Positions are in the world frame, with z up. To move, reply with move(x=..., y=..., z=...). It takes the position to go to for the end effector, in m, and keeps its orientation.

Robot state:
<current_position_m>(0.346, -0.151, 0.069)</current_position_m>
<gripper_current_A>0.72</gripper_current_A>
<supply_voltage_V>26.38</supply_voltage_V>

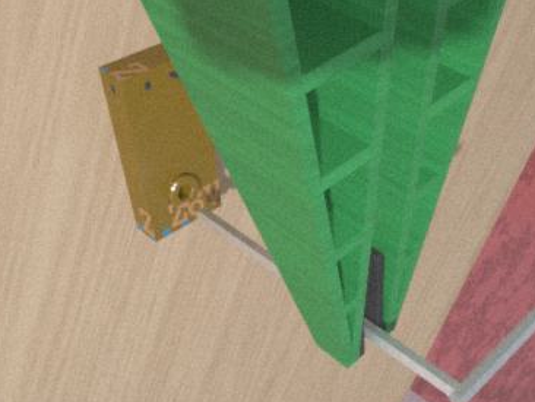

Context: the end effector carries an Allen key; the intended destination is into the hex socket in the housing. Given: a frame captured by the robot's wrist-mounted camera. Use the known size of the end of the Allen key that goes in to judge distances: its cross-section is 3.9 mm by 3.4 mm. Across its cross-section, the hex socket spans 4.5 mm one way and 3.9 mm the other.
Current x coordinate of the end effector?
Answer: 0.346
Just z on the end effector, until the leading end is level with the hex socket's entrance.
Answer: move(x=0.346, y=-0.151, z=0.061)
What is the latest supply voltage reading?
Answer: 26.38 V
